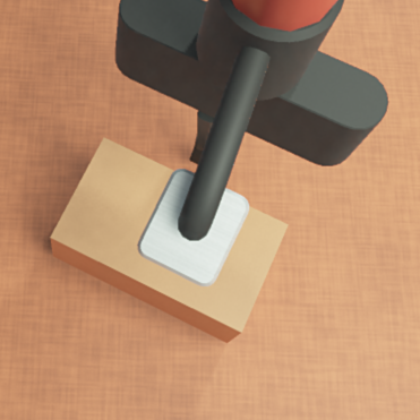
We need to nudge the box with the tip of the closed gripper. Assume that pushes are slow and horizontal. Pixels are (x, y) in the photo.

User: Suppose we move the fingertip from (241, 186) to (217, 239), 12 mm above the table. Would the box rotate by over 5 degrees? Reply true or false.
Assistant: true

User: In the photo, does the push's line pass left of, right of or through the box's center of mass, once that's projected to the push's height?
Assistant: Right of it

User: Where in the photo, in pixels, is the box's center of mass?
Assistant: (166, 241)

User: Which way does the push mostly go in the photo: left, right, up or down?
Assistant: down
